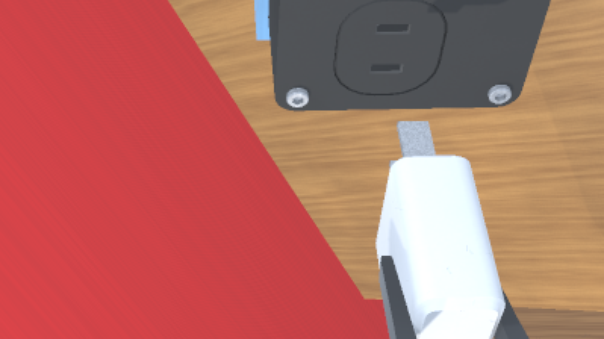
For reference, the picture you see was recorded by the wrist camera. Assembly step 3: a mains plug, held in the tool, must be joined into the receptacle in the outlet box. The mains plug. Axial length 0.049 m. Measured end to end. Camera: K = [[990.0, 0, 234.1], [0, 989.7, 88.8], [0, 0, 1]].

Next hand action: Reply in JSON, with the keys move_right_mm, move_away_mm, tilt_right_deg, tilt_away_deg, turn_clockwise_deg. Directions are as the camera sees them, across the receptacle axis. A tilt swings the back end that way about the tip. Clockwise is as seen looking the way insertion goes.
{"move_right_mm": 0.0, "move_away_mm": 0.0, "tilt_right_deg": 0, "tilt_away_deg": 0, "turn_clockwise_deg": 0}

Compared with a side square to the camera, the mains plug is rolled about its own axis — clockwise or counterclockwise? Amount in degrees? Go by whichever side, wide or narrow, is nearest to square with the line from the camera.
14.9 degrees clockwise

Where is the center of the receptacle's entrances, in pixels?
[389, 49]

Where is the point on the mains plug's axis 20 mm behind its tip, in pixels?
[423, 219]

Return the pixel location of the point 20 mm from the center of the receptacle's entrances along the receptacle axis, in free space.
[402, 113]

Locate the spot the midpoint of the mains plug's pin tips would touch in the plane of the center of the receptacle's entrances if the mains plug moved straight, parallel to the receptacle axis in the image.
[389, 49]

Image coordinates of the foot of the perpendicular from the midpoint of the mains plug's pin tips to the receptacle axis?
[407, 142]
